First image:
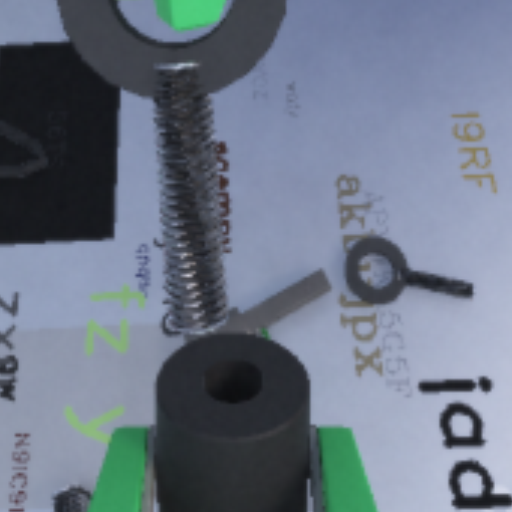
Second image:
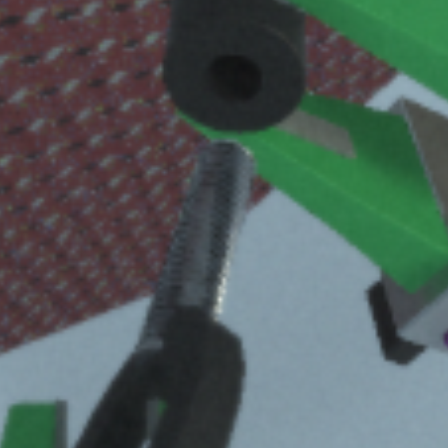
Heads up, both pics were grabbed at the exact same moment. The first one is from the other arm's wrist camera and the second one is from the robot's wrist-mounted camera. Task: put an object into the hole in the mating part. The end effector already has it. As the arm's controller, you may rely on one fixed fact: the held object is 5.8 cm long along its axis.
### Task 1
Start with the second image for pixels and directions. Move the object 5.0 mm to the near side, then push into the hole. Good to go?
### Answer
No. Tilt the object's rear end 9 degrees right, pivoting on its tip. Then make that move, and push it straight in.
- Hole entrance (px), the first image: (232, 380)
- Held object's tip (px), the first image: (199, 319)
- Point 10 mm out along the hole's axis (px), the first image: (232, 313)
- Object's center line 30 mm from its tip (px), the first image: (181, 88)
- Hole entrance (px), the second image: (233, 78)
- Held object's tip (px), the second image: (228, 160)
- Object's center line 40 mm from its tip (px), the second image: (150, 423)
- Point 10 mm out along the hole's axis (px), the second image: (231, 126)
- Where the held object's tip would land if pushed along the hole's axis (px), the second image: (231, 106)
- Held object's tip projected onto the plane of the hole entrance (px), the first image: (199, 394)
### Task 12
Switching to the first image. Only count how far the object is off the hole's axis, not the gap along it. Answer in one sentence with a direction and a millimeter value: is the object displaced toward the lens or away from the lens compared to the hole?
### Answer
It is displaced 2.5 mm toward the lens.
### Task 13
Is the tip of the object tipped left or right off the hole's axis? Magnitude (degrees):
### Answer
Right, 4 degrees
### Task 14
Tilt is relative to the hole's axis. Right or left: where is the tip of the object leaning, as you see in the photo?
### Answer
right
